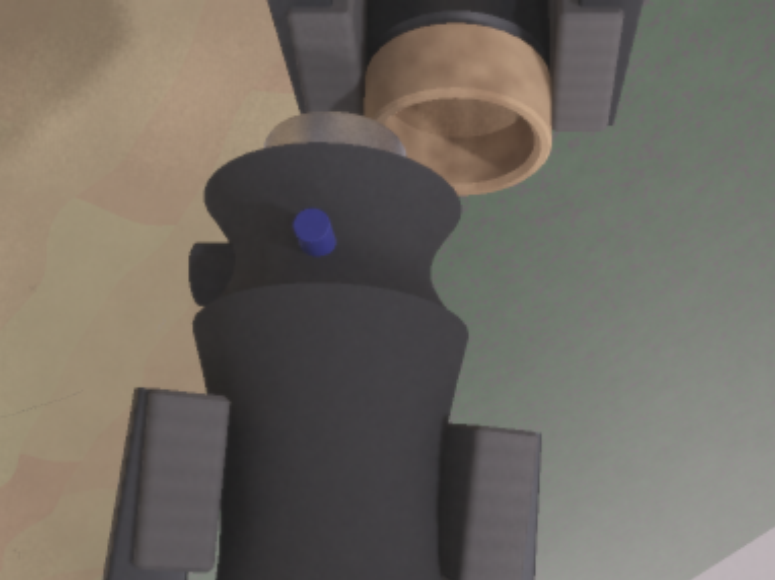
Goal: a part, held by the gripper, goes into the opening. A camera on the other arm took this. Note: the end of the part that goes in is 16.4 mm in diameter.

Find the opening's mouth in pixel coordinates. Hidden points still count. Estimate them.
(457, 148)
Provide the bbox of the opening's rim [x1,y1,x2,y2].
[380, 102, 534, 188]
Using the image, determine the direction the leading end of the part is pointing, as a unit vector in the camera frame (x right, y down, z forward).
[-0.02, -0.98, 0.20]
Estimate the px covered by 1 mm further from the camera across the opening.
4.6
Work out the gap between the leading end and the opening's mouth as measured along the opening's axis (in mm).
3.4 mm
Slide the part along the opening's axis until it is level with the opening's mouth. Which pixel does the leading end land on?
(336, 123)
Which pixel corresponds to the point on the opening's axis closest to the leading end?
(457, 174)
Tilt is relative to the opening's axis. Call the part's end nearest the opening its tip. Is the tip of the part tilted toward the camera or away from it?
toward
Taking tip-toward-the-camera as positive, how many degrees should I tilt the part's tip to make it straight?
-2 degrees
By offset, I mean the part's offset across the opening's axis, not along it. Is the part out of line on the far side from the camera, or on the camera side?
On the camera side, 4.0 mm.
